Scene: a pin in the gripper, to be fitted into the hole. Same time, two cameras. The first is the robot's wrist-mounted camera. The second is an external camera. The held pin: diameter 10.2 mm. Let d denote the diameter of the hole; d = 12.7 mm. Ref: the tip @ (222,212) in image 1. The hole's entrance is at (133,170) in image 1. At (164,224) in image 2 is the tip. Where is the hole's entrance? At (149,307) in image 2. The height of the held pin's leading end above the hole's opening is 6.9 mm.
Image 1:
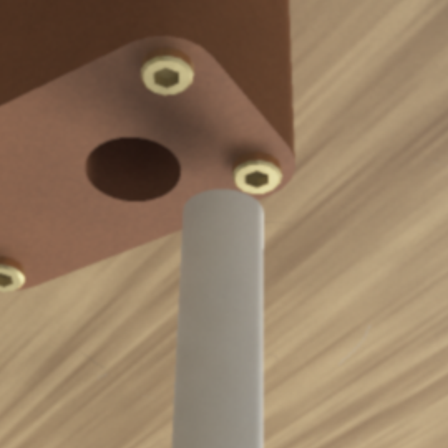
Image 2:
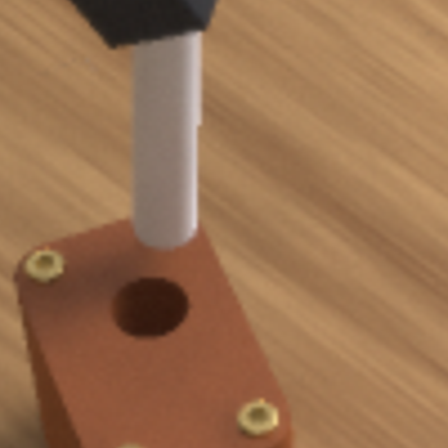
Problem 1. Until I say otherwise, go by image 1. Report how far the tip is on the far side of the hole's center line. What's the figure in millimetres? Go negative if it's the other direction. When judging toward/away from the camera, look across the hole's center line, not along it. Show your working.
Image 1: tip at (222,212), hole at (133,170)
Image 2: tip at (164,224), hole at (149,307)
Let g be the gap along the axis, d the offset away from image 1's camera, and s the offset to the right in image 1
s ≈ 11.8 mm
In image 1 it looks 4.5 mm out along the axis: 0.74 g + 0.67 d - 0.03 s = 4.5
In image 2 it looks 4.2 mm across the axis (right is positive): 0.92 d + 0.38 s = 4.2
Solving: g = 6.8 mm, d = -0.3 mm
Answer: -0.3

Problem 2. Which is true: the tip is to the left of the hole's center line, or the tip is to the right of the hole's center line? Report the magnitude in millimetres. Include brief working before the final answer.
Tip at (222,212), hole at (133,170)
Gap along the axis ≈ 6.9 mm
Pushed straight in, it lands at (223,172)
Its miss has a component of 90.6 px right
Scale that way ≈ 7.66 px/mm
Offset = 90.6 / 7.66 = 11.8 mm
Answer: 11.8 mm right

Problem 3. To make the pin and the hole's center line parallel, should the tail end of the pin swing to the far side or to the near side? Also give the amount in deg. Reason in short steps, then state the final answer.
If it were straight, the pin would be seen about 49° from end-on
It's seen about 55° from end-on
Its tail end leans 55 - 49 = 6° to the far side, so its tip points to the near side
Answer: 6° to the near side
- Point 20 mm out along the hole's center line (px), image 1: (123,291)
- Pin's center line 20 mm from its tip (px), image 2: (165,144)
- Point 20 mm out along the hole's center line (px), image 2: (138,227)
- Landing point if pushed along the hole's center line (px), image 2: (168,251)
